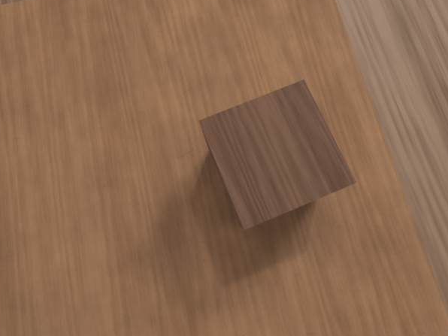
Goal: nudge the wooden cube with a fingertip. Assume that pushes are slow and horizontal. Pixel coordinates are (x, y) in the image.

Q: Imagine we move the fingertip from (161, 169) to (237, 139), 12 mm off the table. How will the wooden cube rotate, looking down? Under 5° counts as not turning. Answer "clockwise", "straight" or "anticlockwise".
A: clockwise
